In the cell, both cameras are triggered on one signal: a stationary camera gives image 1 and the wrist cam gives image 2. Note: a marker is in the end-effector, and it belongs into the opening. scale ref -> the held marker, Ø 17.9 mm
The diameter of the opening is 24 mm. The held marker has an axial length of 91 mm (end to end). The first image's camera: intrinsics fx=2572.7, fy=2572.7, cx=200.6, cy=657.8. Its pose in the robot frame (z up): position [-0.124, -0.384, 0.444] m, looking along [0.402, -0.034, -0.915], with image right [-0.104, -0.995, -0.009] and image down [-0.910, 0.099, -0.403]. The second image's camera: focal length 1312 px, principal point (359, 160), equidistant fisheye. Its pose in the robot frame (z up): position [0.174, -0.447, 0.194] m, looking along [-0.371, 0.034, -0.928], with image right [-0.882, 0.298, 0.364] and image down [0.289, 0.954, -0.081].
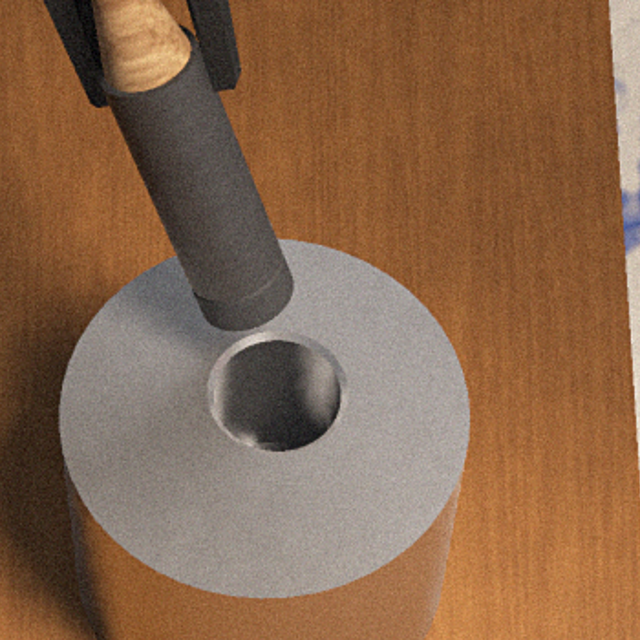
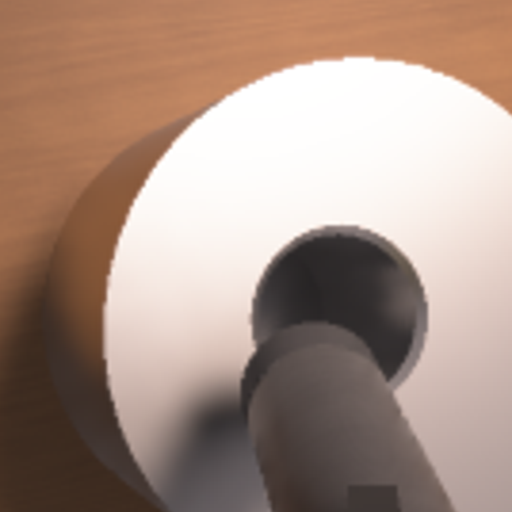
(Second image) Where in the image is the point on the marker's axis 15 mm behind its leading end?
(330, 437)
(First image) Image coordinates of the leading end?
(248, 298)
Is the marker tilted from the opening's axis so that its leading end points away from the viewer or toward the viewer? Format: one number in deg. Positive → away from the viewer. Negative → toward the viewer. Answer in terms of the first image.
-13
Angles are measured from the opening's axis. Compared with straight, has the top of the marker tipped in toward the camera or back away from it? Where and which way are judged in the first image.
It has tipped 13 degrees back away from the camera.
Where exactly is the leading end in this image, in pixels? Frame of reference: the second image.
(309, 384)
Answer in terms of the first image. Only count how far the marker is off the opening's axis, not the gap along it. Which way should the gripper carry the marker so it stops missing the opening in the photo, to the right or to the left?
It should carry it to the right.
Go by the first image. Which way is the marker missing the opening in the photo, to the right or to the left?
It's missing it to the left.
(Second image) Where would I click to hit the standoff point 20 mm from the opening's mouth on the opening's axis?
(397, 323)
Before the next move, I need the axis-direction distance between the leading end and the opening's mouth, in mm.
15
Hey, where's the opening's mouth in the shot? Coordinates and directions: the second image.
(341, 318)
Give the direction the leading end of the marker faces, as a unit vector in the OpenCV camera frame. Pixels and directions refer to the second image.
[-0.20, -0.26, 0.95]
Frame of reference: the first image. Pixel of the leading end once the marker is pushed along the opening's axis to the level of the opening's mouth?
(248, 339)
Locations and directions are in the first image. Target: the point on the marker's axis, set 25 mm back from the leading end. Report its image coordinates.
(208, 202)
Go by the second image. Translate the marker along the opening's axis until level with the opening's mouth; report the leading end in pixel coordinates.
(274, 376)
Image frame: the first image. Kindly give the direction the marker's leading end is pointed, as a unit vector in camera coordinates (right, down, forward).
[0.30, 0.58, 0.76]
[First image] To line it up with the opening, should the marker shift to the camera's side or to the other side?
the camera's side
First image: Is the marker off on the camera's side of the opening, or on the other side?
the other side
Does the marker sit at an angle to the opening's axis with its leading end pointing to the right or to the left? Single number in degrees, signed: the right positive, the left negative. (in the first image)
+18
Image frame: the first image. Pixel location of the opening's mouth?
(277, 391)
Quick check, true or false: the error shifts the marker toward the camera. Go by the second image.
True
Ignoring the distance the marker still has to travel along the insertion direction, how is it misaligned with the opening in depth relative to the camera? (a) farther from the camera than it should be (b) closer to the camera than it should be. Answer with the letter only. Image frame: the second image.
b
